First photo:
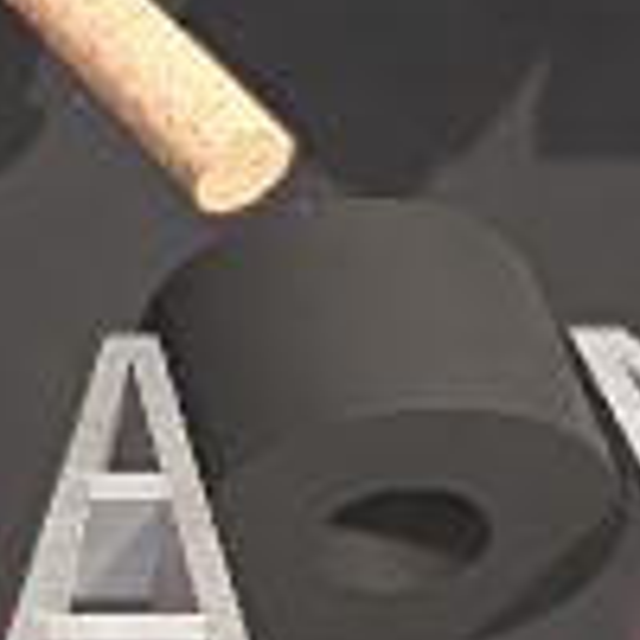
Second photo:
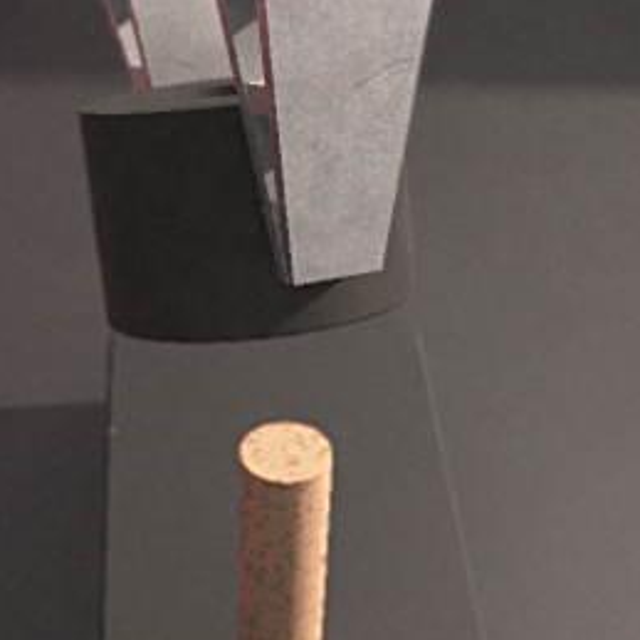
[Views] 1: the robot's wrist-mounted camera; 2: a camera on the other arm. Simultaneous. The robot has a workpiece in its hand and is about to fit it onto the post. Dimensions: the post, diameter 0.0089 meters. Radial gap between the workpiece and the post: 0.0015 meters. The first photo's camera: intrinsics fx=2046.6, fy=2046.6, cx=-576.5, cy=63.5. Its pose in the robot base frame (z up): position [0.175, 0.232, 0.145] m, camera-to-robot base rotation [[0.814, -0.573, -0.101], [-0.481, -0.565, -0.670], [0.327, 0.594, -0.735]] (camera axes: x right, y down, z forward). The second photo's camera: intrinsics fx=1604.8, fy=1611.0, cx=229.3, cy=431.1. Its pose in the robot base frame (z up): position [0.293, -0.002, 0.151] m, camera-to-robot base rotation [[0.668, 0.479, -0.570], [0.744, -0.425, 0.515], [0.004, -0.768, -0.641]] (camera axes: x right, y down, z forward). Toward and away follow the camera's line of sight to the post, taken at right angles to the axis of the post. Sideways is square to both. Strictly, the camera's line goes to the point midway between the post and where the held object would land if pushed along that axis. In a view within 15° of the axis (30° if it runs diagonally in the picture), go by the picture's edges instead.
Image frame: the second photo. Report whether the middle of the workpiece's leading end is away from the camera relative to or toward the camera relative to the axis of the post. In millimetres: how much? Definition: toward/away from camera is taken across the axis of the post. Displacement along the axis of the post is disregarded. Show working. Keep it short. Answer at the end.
The second photo: leading end at (260, 303), post at (286, 452)
The first photo: leading end at (330, 329), post at (244, 169)
Let g be the gap along the axis, d the offset away from the second photo's camera, and s the offset to the right in the second photo
s ≈ -2.8 mm
In the second photo it looks 13.7 mm out along the axis: 0.76 g + 0.65 d + 0.01 s = 13.7
In the first photo it looks 13.1 mm out along the axis: 0.85 g - 0.44 d - 0.29 s = 13.1
Solving: g = 15.8 mm, d = 2.6 mm
Answer: 2.6 mm away

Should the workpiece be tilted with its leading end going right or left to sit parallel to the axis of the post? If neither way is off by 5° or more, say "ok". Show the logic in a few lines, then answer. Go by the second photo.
Leading end at (260, 303)
10 mm back along its center line: (248, 196)
If it were straight, that would be at (262, 211)
The difference has a component of 14.6 px left
At about 11.09 px/mm, that's 14.6 / 11.09 = 1.3 mm
Its rear end leans asin(1.3 / 10) = 7° that way, so its leading end points right
Answer: Left

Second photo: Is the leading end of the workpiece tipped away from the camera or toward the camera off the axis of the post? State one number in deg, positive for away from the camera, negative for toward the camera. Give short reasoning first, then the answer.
If it were straight, the workpiece would be seen about 55° from end-on
It's seen about 78° from end-on
Its rear end leans 78 - 55 = 23° away from the camera, so its leading end points toward the camera
Answer: -23

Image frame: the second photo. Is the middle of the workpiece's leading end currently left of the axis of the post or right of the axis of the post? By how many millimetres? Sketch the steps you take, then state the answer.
Leading end at (260, 303), post at (286, 452)
Gap along the axis ≈ 15.8 mm
Pushed straight on, it lands at (257, 434)
Its miss has a component of 28.6 px left
Scale that way ≈ 10.13 px/mm
Offset = 28.6 / 10.13 = 2.8 mm
Answer: 2.8 mm left

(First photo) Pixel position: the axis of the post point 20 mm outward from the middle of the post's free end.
(409, 337)

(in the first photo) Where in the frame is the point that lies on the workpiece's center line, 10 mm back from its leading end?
(364, 431)

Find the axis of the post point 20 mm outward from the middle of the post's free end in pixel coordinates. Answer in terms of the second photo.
(292, 282)

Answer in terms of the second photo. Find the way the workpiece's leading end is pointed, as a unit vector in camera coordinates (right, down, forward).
[0.11, 0.95, 0.29]

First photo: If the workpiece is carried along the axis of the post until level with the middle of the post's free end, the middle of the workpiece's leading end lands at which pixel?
(205, 197)
